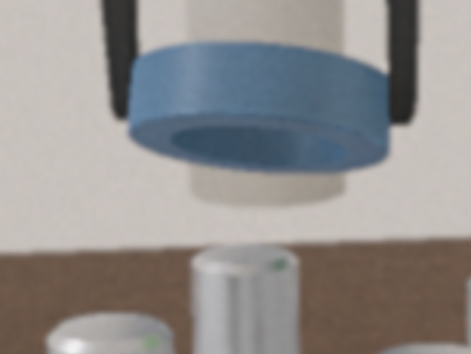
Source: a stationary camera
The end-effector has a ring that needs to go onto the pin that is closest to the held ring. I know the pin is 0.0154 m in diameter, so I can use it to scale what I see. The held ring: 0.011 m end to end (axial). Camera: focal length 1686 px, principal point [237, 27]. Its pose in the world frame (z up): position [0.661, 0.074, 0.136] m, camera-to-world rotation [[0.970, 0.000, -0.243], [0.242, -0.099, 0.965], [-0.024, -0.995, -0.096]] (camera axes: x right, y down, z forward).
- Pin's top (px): [244, 253]
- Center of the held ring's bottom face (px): [258, 147]
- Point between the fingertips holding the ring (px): [261, 121]
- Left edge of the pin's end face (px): [200, 254]
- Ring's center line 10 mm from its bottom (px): [263, 82]
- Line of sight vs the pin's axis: 77°
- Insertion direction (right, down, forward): [0.02, 1.00, 0.10]
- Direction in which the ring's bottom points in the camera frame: [-0.08, 0.96, -0.28]
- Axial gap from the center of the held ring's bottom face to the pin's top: 14 mm
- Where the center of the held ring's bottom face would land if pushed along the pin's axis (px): [260, 240]
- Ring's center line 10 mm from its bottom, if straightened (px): [256, 80]
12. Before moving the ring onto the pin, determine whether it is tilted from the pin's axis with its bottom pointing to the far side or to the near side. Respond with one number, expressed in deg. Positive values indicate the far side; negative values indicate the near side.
-22
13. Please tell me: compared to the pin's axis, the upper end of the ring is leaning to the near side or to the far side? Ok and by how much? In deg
Far side, 22°
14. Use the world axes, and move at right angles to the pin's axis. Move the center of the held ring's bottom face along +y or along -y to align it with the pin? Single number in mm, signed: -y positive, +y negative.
8
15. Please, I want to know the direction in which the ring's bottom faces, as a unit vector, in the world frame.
[-0.01, -0.38, -0.92]
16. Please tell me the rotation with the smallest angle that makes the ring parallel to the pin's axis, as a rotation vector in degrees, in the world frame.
[23, -1, 0]
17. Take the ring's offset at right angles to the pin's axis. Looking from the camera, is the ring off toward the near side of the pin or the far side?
Far side
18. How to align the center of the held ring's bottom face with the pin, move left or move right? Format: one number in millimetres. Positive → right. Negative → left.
-2
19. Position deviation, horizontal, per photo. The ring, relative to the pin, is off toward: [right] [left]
Right
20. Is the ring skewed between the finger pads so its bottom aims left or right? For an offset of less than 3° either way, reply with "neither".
neither
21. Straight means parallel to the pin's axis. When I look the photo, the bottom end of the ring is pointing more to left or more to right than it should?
left
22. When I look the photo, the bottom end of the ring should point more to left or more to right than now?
right
